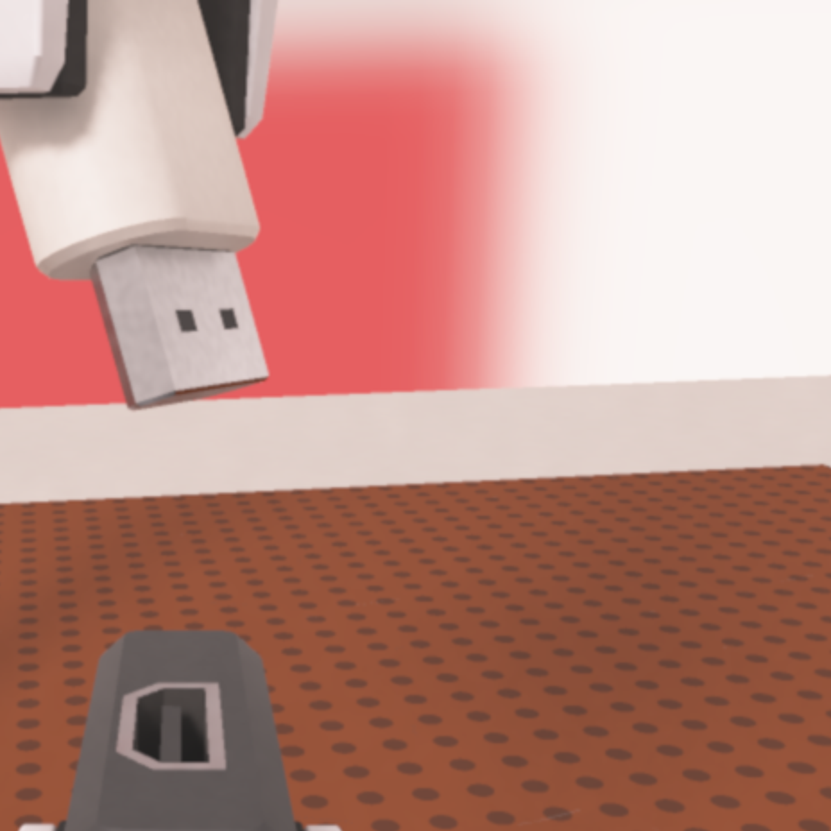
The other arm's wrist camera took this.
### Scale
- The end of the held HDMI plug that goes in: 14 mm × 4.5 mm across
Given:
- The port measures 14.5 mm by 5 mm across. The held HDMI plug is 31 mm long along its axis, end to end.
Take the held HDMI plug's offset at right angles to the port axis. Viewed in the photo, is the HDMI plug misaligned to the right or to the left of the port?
Right
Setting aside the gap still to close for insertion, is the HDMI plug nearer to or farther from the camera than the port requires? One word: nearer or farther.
nearer
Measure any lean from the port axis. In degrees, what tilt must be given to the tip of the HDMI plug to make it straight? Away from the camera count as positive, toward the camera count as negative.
+9°
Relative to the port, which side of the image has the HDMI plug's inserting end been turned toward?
Right
